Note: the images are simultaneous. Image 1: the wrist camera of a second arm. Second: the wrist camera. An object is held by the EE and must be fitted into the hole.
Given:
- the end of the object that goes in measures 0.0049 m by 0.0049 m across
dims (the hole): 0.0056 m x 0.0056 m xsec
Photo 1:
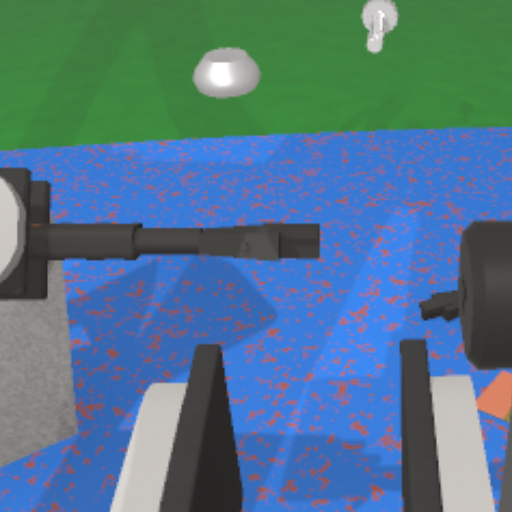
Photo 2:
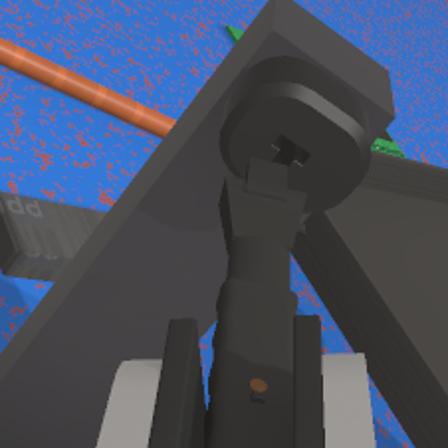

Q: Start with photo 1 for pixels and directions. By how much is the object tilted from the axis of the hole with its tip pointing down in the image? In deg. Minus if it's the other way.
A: 0
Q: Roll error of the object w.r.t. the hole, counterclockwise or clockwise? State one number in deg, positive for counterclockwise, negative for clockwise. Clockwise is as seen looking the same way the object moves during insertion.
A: +22
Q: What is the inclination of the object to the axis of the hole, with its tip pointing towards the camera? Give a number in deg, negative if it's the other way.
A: -1
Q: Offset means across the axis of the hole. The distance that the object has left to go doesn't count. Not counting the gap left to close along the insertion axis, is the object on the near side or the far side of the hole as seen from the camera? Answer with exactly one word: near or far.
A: far
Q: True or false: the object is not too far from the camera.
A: False
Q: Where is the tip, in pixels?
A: [319, 241]
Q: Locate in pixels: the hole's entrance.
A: [464, 297]
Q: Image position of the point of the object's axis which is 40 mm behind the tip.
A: [62, 241]
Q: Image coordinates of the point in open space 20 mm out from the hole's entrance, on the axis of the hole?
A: [330, 298]
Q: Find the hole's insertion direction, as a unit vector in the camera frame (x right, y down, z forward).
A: [1.00, 0.00, 0.03]
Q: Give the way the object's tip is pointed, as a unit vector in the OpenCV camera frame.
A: [1.00, 0.01, 0.05]
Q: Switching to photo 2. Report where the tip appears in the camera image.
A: [263, 176]
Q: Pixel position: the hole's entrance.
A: [284, 157]
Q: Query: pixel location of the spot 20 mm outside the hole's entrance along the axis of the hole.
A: [280, 227]
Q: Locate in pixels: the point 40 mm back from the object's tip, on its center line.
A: [253, 376]
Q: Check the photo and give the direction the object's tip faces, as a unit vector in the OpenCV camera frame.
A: [-0.03, -0.54, 0.84]
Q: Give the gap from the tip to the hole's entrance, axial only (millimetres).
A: 21.7 mm
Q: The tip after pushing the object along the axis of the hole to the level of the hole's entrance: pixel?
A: [270, 105]
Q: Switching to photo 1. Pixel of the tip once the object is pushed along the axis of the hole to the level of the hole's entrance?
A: [462, 241]
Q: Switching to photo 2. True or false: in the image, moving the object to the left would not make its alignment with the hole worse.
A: False
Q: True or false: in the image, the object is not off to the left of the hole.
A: False
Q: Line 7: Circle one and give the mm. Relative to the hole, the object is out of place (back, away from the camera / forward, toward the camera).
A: Forward, toward the camera, 8.4 mm
